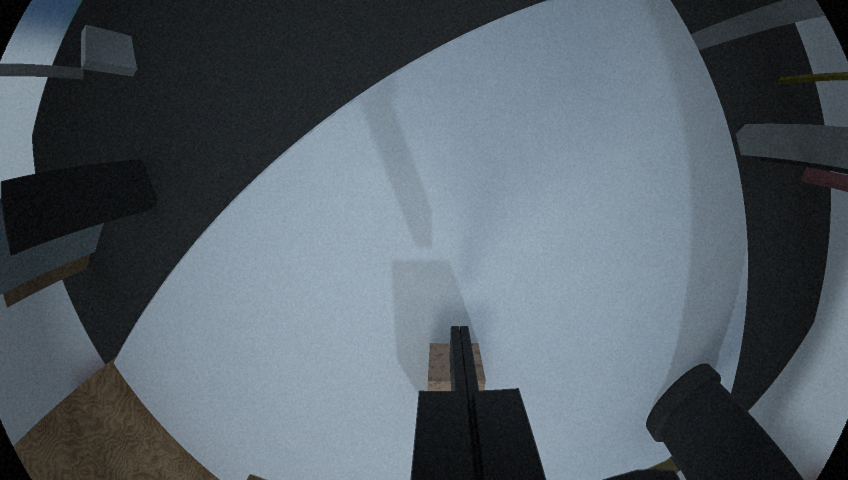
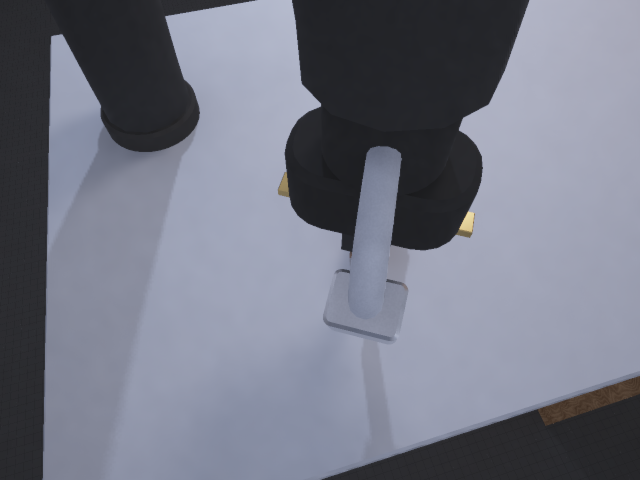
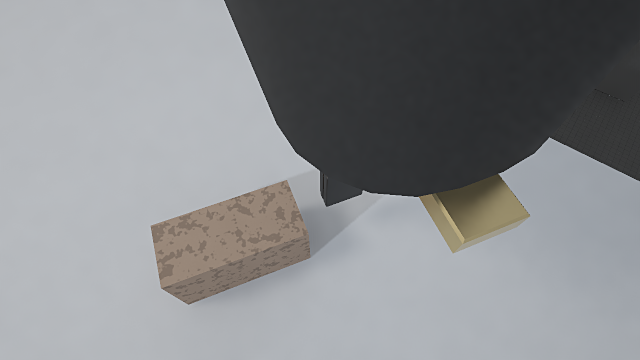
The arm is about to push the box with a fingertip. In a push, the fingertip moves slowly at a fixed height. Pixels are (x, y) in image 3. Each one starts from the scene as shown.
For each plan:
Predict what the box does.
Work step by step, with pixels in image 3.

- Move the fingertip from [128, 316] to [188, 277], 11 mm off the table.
Center of mass: [237, 243]
Looking along the push, its line passes 1 mm left of the center of mass.
That leaves almost no lever to turn it.
Answer: It slides along with almost no turn.

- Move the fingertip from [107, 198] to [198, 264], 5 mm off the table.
Center of mass: [237, 243]
Looking along the push, its line passes 16 mm right of the center of mass.
Pushing on the right turns it counterclockwise.
Answer: It slides, and turns counterclockwise by about 25° (seen from above).

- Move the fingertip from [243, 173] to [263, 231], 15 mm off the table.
Center of mass: [237, 243]
Looking along the push, its line passes 13 mm left of the center of mass.
Pushing on the left turns it clockwise.
Answer: It slides, and turns clockwise by about 20° (seen from above).
